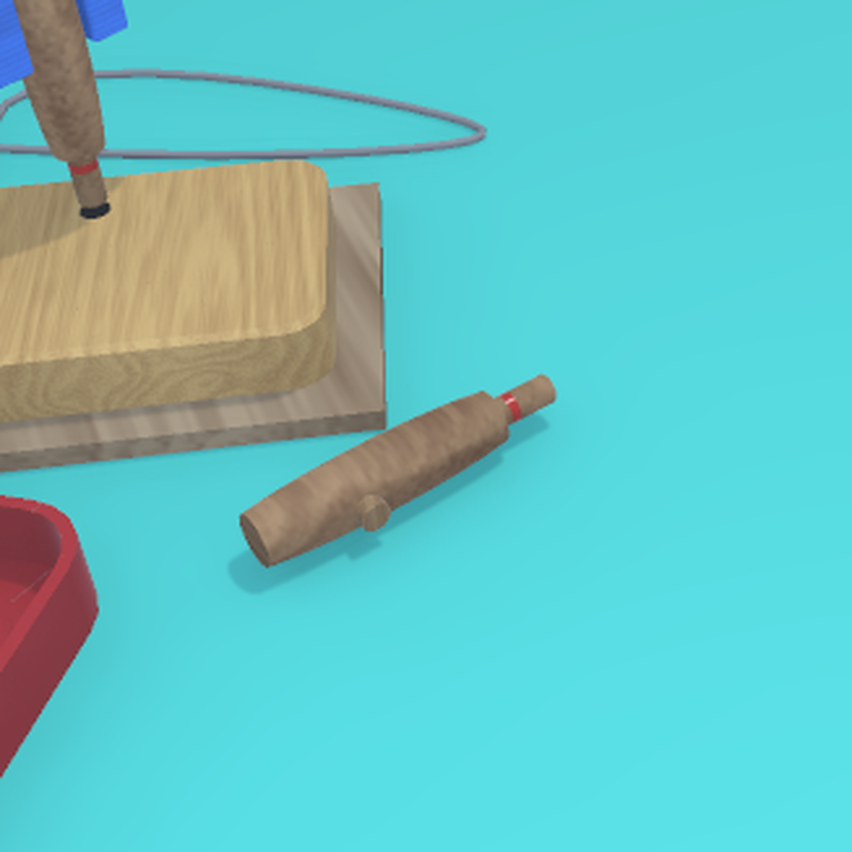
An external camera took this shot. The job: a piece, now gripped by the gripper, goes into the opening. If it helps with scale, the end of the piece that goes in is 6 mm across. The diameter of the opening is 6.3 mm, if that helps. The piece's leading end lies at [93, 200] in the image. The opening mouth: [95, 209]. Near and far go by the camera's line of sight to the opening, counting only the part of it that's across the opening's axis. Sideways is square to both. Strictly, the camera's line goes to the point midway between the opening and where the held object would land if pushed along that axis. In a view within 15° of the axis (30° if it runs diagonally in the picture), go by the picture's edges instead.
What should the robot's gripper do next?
It's lined up and straight, so slide it straight in.
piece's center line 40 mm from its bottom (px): [45, 28]
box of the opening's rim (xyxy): [79, 201, 110, 218]
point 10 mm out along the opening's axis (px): [83, 169]
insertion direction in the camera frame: [0.02, 0.77, 0.63]
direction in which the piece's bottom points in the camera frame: [0.02, 0.77, 0.63]
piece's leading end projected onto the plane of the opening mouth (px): [95, 209]
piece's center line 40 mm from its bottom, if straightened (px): [44, 28]
